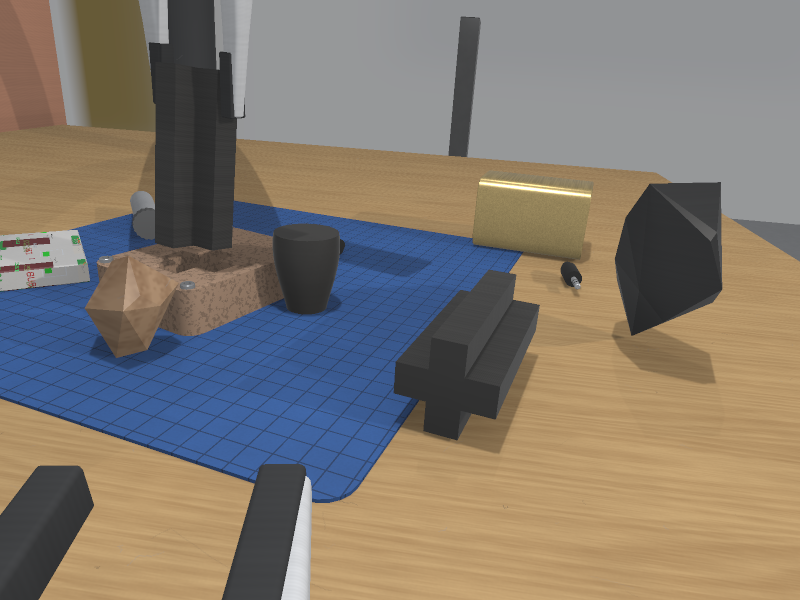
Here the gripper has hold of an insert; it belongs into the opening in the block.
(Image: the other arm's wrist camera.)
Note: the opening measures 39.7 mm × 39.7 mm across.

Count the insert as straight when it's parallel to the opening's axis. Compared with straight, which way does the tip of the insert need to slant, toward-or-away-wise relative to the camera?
Away from the camera
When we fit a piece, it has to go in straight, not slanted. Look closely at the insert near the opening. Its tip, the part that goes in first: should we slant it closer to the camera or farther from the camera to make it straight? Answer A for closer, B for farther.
B
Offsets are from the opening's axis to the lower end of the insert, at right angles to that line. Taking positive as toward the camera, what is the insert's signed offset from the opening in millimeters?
+4.6 mm
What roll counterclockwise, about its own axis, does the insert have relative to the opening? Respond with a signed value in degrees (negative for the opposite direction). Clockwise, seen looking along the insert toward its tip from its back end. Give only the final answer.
0
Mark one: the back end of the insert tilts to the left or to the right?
right
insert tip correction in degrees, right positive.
5
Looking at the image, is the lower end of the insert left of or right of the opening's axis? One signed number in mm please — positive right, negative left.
-0.6
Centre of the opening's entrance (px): [197, 259]
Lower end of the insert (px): [195, 241]
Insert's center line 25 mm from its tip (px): [196, 191]
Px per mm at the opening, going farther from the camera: 0.6
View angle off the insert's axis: 78°
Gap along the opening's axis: 10.9 mm
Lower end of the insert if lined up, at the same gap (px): [196, 239]
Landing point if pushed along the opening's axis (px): [196, 262]
